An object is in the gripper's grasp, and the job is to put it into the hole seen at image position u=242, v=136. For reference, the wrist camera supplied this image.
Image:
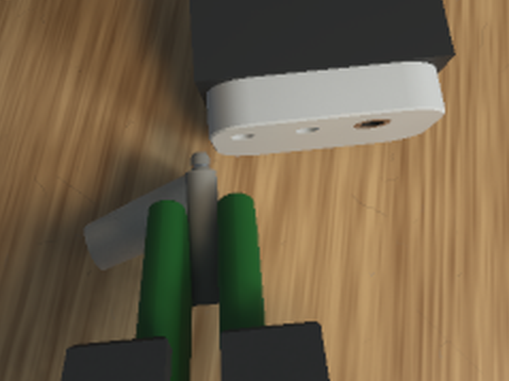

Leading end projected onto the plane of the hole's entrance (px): x=199, y=145
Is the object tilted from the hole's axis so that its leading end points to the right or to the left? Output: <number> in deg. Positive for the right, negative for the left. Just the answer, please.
-0.3
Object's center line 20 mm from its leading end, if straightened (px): x=204, y=230
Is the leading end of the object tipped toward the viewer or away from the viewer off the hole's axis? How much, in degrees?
1.3 degrees away
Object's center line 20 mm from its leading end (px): x=204, y=230
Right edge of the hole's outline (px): x=253, y=136
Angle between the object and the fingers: 27.7 degrees
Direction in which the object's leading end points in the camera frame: [-0.10, -0.93, 0.34]
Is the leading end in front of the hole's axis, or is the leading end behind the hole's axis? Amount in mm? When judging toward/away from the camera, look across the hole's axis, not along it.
Can't tell exactly from this view: probably between 4 mm behind and 15 mm behind. A closer look or another angle would help.
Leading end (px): x=199, y=153
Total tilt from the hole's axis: 1.4 degrees
